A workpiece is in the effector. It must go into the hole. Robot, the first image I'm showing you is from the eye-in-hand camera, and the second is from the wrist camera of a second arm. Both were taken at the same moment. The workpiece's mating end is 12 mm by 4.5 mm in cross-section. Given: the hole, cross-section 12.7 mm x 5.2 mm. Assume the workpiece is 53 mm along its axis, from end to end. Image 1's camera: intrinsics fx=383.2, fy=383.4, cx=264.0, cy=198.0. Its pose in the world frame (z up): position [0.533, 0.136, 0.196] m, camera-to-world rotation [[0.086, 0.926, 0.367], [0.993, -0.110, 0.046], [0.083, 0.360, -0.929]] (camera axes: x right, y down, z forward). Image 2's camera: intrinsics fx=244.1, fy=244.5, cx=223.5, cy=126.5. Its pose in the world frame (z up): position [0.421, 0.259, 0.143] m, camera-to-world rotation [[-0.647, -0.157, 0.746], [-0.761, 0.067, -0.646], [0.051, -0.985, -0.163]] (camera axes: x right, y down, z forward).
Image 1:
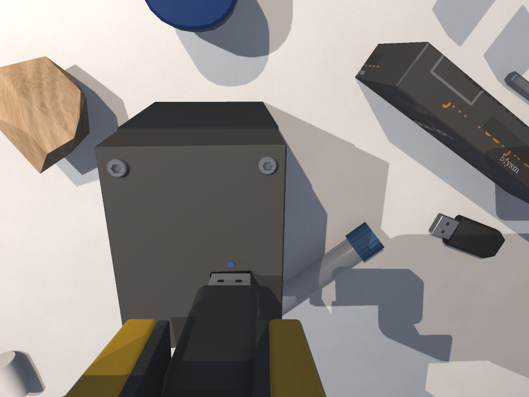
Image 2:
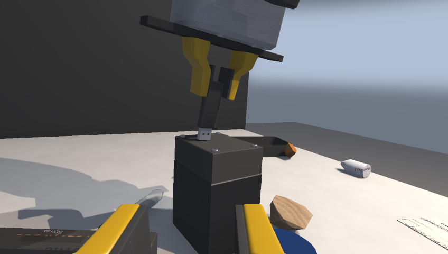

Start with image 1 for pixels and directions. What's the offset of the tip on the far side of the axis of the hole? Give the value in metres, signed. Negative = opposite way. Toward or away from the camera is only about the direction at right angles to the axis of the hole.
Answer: 0.000
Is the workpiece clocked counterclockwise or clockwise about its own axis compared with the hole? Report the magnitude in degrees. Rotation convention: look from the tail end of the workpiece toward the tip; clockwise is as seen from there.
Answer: 0°
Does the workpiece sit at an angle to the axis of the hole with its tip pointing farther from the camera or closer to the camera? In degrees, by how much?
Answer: Farther, 9°
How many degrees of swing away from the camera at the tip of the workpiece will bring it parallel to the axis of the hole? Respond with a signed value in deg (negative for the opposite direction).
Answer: -9
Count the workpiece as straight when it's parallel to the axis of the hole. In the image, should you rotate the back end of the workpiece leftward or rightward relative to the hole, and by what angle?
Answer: Rightward, 5°
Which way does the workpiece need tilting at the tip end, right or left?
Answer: Left
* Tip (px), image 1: (231,279)
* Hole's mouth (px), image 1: (231,279)
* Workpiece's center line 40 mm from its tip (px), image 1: (215,360)
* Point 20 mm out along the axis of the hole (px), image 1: (231,321)
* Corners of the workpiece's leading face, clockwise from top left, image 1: (211,273), (250,273), (250,286), (212,286)
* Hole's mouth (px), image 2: (203,140)
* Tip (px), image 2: (203,139)
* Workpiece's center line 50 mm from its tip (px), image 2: (214,85)
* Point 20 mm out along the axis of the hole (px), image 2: (204,118)
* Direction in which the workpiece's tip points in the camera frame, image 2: [-0.21, 0.95, 0.24]
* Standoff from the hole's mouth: 0.001 m
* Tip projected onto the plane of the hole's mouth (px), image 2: (203,140)
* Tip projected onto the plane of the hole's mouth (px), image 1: (231,278)
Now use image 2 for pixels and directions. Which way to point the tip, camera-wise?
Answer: Toward the camera.
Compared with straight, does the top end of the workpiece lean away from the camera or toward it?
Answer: toward
